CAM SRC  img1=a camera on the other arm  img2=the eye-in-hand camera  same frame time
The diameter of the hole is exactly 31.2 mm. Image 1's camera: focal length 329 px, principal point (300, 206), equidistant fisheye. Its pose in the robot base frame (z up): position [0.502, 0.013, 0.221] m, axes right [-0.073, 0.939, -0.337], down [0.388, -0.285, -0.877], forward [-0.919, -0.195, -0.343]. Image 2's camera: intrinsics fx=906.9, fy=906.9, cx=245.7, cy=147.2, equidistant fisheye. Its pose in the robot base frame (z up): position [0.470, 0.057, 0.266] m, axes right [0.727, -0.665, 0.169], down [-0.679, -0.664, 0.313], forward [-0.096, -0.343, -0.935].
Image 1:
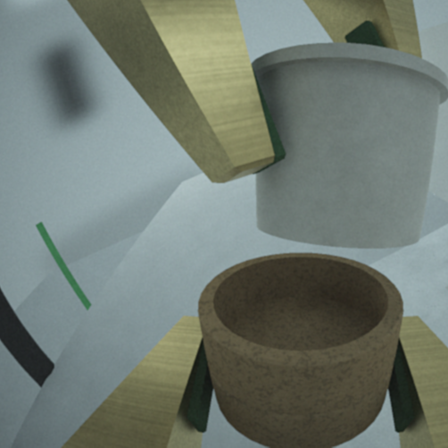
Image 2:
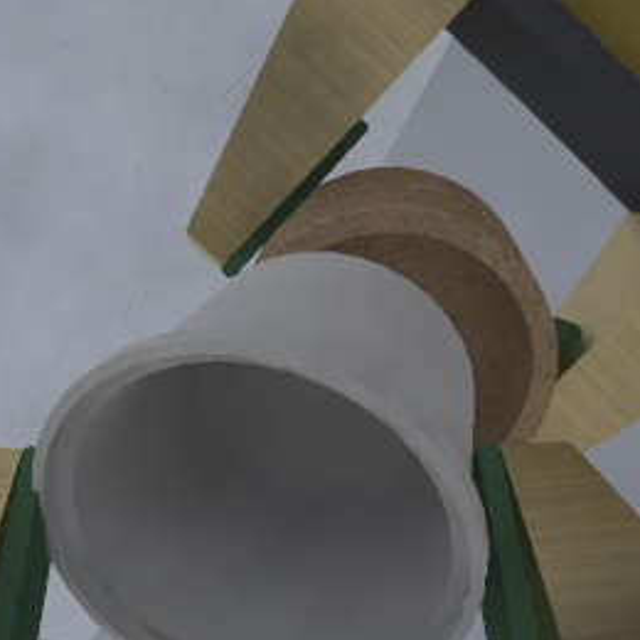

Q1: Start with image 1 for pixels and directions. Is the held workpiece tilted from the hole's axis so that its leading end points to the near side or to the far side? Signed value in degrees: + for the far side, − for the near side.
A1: -11

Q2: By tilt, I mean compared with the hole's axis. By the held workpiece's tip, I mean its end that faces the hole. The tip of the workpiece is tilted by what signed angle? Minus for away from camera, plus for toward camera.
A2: +11°

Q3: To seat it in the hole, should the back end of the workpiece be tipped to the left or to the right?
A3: left

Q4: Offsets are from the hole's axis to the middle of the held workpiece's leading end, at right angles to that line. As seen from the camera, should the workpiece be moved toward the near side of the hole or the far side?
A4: near

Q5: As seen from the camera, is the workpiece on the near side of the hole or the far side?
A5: far

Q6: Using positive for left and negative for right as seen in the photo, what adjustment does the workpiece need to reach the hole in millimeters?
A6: +6.3 mm
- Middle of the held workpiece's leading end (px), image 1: (338, 229)
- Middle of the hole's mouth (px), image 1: (300, 293)
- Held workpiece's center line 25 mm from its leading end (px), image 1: (348, 85)
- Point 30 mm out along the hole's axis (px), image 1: (300, 119)
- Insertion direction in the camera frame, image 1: [0.00, 0.96, 0.28]
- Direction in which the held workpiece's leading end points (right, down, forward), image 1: [-0.07, 0.99, 0.10]
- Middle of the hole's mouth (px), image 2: (390, 371)
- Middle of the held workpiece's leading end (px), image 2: (327, 388)
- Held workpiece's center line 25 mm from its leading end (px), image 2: (246, 547)
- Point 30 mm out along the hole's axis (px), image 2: (392, 518)
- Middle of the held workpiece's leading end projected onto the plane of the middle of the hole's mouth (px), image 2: (333, 345)
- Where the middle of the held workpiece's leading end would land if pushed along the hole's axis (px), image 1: (335, 287)

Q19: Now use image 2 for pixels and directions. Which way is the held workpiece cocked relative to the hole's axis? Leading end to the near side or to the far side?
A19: Near side
